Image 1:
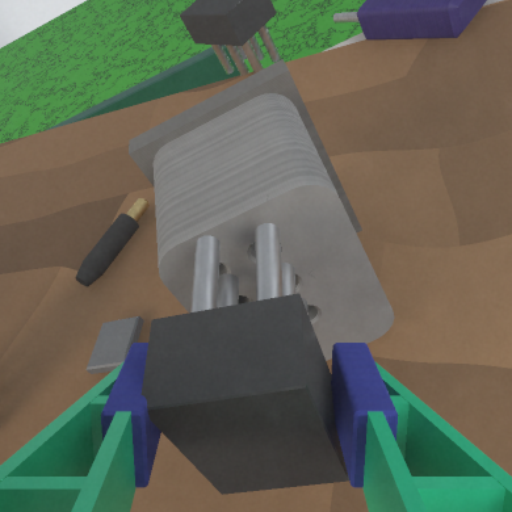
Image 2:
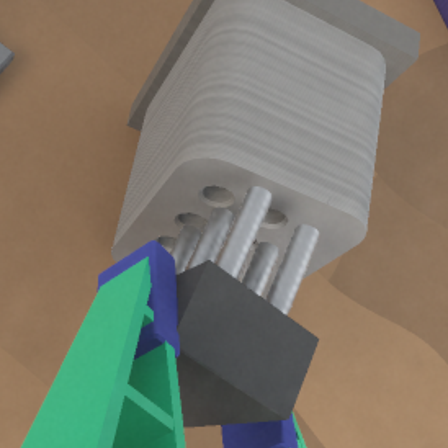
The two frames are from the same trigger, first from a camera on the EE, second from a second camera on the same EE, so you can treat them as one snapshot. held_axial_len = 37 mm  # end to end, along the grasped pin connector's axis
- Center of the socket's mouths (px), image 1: (262, 296)
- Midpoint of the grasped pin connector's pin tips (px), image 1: (255, 275)
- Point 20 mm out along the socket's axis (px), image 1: (280, 367)
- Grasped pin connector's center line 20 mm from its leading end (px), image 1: (255, 360)
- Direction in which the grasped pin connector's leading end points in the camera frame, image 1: [0.00, -0.73, 0.68]
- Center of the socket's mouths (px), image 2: (216, 232)
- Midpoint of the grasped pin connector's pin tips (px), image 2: (246, 232)
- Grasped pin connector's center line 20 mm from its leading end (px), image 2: (209, 316)
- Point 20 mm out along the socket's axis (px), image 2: (199, 317)
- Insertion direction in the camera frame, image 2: [0.20, -0.93, 0.32]
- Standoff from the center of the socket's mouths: 3.8 mm
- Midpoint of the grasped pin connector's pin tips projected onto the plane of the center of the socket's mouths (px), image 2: (249, 215)
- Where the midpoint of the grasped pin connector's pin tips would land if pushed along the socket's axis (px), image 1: (252, 263)

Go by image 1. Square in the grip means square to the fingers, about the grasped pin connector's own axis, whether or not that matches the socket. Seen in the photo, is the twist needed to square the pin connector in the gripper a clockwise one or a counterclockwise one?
It's a clockwise twist.

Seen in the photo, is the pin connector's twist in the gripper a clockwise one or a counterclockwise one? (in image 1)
It's a counterclockwise twist.

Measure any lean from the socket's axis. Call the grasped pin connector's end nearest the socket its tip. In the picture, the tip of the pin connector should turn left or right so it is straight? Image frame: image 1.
left

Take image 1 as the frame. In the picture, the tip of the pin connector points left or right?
right

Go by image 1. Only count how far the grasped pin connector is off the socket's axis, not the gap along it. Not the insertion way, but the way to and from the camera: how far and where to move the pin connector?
10.6 mm farther from the camera

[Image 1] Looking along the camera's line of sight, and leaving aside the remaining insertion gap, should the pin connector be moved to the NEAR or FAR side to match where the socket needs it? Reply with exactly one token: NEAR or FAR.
FAR

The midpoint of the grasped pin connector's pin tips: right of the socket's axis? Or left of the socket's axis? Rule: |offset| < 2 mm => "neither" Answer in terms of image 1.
neither

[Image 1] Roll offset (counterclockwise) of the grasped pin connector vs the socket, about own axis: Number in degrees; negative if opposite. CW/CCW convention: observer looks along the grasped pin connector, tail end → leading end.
-8.4

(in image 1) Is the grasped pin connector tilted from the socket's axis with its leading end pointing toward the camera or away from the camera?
Toward

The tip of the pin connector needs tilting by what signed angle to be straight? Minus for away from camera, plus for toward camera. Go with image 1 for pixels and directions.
-6.1°

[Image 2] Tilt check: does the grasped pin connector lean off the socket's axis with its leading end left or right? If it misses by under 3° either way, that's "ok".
Right

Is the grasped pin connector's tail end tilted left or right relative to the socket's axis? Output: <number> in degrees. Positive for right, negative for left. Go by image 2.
-11.8
